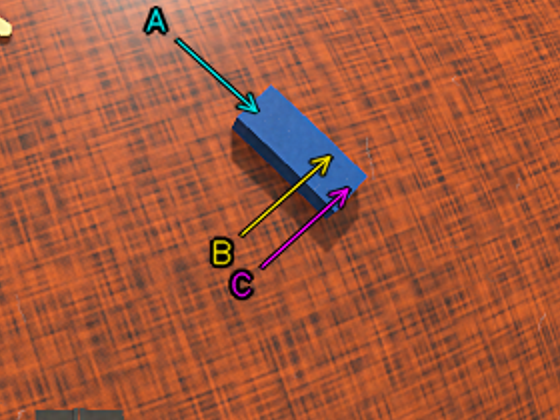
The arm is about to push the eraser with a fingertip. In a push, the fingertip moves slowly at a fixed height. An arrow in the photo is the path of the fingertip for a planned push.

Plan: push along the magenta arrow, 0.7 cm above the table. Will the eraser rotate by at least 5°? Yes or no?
Yes
